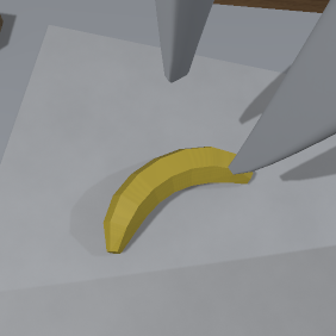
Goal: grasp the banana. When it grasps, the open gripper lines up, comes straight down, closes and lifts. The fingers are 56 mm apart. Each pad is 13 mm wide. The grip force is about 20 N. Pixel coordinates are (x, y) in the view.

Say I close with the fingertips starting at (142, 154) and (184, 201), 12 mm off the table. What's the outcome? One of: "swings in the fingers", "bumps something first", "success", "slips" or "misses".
success
